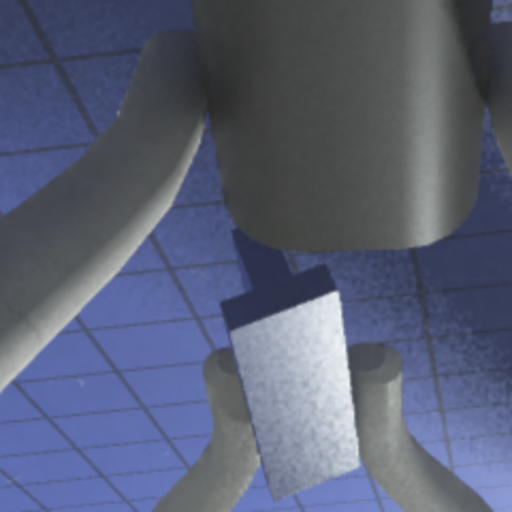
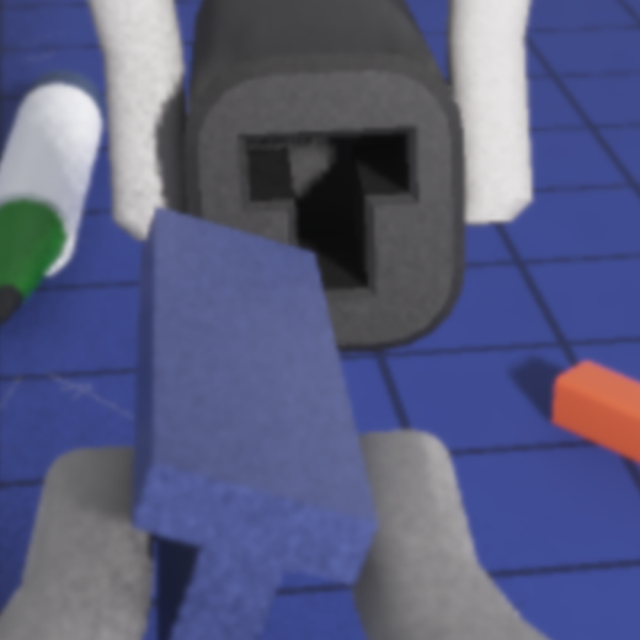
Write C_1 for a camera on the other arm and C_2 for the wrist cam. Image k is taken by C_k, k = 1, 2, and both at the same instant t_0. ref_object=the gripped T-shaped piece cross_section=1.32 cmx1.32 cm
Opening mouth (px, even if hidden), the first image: (353, 139)
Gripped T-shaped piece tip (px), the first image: (266, 265)
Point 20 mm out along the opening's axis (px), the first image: (357, 248)
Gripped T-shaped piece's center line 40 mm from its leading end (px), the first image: (297, 420)
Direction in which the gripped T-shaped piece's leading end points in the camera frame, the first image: [-0.04, -0.70, -0.72]
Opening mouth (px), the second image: (330, 217)
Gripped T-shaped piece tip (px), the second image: (210, 304)
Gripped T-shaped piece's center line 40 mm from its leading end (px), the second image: (227, 534)
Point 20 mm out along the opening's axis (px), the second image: (343, 287)
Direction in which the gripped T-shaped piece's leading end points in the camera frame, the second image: [-0.10, -0.39, 0.92]
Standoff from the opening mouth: 22.8 mm
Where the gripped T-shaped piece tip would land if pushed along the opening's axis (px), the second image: (213, 221)
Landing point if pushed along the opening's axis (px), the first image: (249, 143)
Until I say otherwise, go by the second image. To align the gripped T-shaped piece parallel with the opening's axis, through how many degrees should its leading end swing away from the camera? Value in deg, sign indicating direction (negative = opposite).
1
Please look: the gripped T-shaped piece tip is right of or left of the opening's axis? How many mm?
Left, 10.9 mm
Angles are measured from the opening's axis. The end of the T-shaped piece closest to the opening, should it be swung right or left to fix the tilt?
It should be swung right.
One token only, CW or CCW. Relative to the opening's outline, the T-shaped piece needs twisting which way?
CCW
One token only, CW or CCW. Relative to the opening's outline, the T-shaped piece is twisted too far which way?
CW
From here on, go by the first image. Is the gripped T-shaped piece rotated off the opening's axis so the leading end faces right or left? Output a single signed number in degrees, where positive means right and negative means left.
-2
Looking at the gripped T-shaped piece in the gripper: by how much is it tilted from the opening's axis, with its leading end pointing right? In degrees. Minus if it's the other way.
-2
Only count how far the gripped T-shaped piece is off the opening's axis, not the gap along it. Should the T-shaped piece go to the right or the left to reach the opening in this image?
The right
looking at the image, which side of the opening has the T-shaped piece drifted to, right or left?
left
